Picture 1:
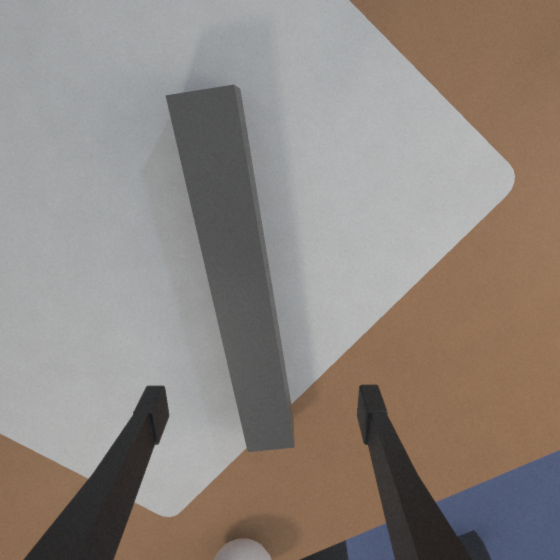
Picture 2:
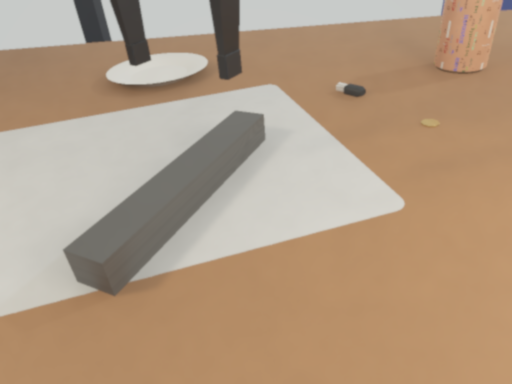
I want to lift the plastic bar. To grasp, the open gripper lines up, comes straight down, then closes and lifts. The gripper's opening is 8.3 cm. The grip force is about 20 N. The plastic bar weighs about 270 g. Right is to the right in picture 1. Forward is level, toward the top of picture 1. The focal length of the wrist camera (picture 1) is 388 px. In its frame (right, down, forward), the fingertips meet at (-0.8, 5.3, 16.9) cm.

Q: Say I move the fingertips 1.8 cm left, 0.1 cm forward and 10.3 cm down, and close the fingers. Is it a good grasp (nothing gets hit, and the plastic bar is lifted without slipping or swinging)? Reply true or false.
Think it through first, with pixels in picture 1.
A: Open fingertips: (182, 297) and (304, 296)
Their height above the table: 2.0 cm
Way in: clear.
The fingers overlap it by 1.2 cm from their tips.
Width at the pads: 3.8 cm
Once gripped, the pads press on it about 5° from head-on.
Weight: about 270 g
Center of mass: (244, 294), 0.2 cm horizontally from the middle of where it's gripped
The pads can hold that.
Answer: true

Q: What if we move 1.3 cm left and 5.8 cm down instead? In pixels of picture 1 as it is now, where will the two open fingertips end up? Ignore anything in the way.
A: (173, 332) and (317, 331)

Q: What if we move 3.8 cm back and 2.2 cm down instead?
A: (187, 431) and (344, 431)
